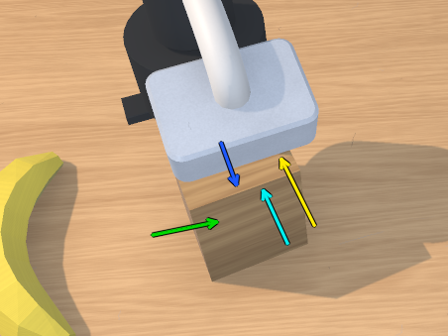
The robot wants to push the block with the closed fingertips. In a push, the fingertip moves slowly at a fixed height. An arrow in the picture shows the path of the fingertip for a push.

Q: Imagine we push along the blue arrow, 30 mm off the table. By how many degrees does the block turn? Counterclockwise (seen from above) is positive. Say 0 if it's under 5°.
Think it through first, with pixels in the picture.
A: The push goes from (221, 142) to (236, 184).
In the picture, it goes mostly down.
The center of mass is at (239, 193). Projected to the push's height, it's at (240, 198).
The push's line passes through the center of mass.
Pushing down, through the center of mass, slides it with almost no turn.
Answer: 0
